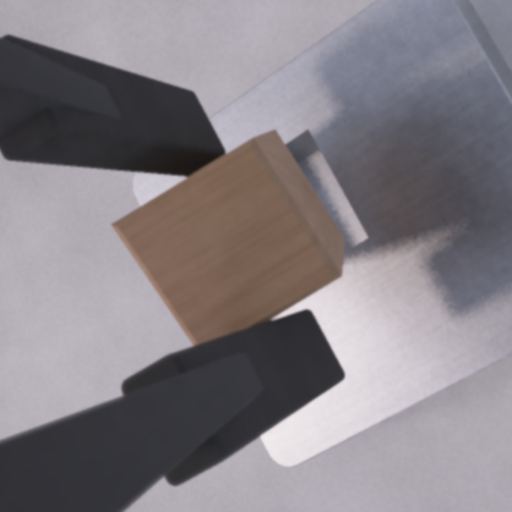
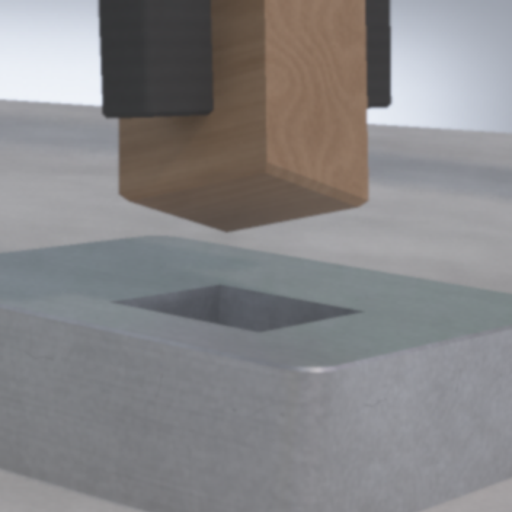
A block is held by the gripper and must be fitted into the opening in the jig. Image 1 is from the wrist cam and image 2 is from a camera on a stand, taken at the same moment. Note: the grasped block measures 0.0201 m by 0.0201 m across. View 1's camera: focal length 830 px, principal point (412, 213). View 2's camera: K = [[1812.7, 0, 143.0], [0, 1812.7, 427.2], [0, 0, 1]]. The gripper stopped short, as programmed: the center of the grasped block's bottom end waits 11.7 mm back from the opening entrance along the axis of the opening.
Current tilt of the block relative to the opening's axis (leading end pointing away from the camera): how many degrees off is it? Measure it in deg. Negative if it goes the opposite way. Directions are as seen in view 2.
-22
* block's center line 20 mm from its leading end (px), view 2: (242, 33)
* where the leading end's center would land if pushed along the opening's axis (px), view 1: (289, 213)
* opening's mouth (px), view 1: (289, 213)
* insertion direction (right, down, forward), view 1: [0.31, -0.06, 0.95]
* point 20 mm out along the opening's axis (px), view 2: (250, 129)
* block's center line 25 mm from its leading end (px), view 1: (232, 245)
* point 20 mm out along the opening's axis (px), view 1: (227, 221)
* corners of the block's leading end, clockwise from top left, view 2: (128, 201), (265, 172), (359, 207), (226, 232)
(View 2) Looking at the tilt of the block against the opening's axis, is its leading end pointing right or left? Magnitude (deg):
right, 4°
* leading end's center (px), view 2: (244, 204)
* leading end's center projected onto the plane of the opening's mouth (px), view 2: (237, 306)
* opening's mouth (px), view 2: (238, 306)
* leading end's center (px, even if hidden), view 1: (255, 217)
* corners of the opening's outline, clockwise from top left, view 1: (214, 191), (308, 128), (368, 237), (270, 296)
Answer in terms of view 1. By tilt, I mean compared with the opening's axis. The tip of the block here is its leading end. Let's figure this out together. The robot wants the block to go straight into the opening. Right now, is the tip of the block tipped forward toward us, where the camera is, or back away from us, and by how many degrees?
Back away from us, 21 degrees.
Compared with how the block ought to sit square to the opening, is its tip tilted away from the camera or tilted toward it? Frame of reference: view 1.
Away from the camera
